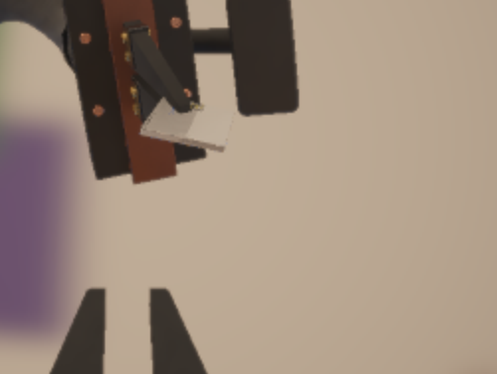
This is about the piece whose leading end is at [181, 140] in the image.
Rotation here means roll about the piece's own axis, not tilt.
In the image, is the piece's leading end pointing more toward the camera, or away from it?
Toward

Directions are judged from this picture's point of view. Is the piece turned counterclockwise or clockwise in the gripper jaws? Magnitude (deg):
Clockwise, 16°
